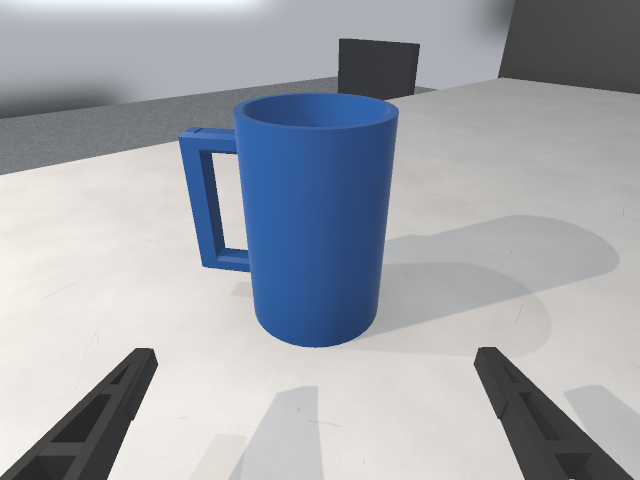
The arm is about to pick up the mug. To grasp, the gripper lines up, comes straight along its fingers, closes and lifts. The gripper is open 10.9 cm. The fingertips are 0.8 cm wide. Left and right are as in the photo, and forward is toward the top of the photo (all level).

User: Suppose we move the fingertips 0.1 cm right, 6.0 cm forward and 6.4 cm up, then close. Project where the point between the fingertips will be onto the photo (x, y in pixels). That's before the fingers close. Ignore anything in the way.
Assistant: (319, 121)

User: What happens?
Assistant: It's held firmly, and lifts cleanly.
